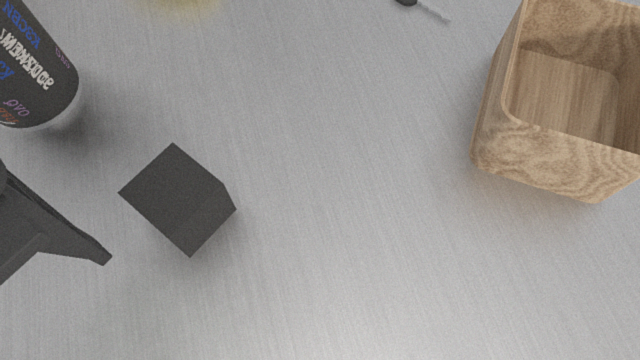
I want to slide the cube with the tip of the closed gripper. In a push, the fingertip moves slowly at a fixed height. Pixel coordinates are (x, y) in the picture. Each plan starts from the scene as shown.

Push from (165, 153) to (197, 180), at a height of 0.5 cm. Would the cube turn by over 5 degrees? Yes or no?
Yes

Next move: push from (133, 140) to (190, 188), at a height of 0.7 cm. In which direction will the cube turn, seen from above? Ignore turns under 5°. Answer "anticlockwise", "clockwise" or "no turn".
clockwise

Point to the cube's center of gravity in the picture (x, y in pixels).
(181, 201)

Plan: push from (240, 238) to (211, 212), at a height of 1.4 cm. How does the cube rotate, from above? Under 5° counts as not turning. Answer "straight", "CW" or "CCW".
CCW

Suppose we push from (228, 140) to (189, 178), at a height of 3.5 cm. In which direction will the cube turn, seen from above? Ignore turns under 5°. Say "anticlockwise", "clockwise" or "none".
none

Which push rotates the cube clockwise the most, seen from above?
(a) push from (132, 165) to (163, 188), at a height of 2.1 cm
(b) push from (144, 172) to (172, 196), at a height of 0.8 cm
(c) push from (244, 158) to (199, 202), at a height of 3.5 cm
(c)

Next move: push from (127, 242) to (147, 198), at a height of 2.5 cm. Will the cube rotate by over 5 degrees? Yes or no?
Yes
